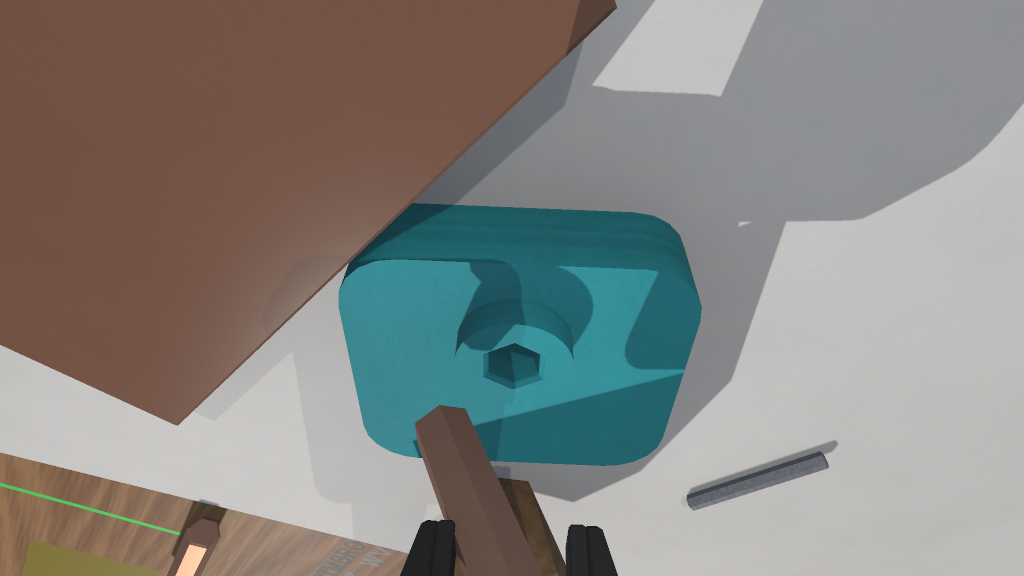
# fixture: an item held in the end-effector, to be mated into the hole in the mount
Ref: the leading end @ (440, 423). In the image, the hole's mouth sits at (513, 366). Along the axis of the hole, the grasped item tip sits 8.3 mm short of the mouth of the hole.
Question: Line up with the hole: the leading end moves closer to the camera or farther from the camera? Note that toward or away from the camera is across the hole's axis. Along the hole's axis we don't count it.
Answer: closer
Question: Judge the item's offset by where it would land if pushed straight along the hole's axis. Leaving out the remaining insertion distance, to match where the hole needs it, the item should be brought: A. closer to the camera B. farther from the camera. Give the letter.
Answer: A
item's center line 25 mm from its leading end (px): (497, 564)
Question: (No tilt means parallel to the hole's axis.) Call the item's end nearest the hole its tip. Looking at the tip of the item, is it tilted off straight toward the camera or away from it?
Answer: Away
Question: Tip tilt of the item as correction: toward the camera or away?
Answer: As correction, the tip should be tilted 9° toward the camera.
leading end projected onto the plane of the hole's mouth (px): (446, 382)
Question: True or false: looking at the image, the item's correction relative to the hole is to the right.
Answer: True
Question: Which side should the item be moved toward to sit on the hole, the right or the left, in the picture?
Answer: right
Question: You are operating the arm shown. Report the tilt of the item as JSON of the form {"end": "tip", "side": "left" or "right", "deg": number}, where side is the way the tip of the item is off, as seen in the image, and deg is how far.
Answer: {"end": "tip", "side": "left", "deg": 23}
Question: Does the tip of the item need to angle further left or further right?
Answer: Further right
